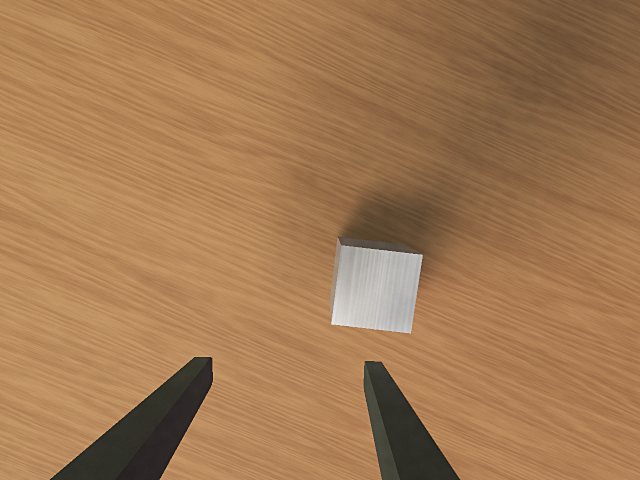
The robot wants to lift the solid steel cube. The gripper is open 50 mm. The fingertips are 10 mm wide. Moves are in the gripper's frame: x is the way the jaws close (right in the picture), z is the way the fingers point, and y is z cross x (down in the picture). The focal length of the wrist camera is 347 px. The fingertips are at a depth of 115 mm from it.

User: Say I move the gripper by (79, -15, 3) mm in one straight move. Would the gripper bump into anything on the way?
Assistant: No.

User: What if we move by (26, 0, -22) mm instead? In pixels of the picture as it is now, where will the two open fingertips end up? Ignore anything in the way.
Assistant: (283, 411) and (470, 416)

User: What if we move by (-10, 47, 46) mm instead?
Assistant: (223, 415) and (328, 418)
